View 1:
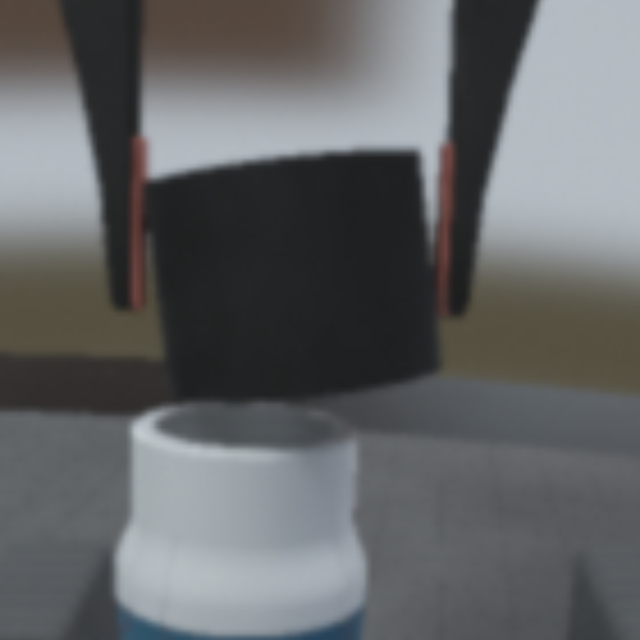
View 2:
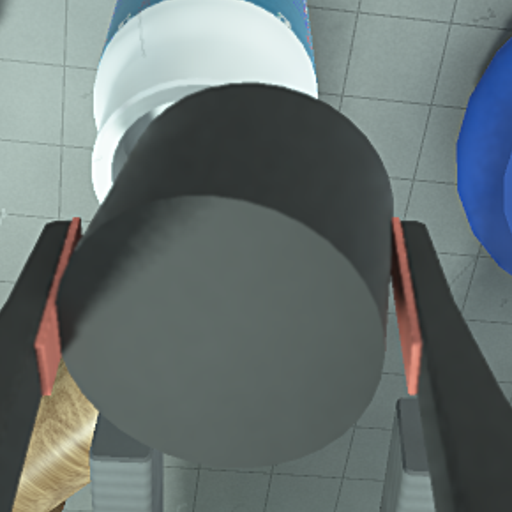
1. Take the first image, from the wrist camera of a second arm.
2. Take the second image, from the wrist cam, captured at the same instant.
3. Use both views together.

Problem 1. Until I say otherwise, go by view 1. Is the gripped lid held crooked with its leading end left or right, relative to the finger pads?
Right
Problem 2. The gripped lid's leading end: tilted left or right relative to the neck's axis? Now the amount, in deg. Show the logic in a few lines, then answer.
Leading end at (306, 380)
20 mm back along its center line: (287, 222)
If it were straight, that would be at (314, 221)
The difference has a component of 26.6 px left
At about 8.23 px/mm, that's 26.6 / 8.23 = 3.2 mm
Its tail end leans asin(3.2 / 20) = 9° that way, so its leading end points right
Answer: Right, 9 deg
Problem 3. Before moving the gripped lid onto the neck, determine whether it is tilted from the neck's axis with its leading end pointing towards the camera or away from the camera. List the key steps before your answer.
If it were straight, the gripped lid would be seen about 79° from end-on
It's seen about 83° from end-on
Its tail end leans 83 - 79 = 4° away from the camera, so its leading end points towards the camera
Answer: Towards
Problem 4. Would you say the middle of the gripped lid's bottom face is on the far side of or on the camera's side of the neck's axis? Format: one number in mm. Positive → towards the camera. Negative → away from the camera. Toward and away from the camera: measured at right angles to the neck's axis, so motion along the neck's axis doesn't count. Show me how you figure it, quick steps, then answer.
View 1: leading end at (306, 380), neck at (245, 425)
View 2: leading end at (258, 205), neck at (201, 176)
Let g be the gap along the axis, d the offset away from view 1's camera, and s the offset to the right in view 1
s ≈ 7.4 mm
In view 1 it looks 5.9 mm out along the axis: 0.97 g + 0.23 d - 0.01 s = 5.9
In view 2 it looks 3.1 mm out along the axis: 0.55 g - 0.83 d - 0.08 s = 3.1
Solving: g = 6.2 mm, d = -0.3 mm
Answer: 0.3
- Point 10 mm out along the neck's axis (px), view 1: (248, 347)
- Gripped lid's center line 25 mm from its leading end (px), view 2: (220, 328)
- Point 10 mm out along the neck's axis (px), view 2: (197, 221)
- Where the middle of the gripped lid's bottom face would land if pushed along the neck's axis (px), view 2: (257, 178)
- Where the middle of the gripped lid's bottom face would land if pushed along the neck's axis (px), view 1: (303, 428)
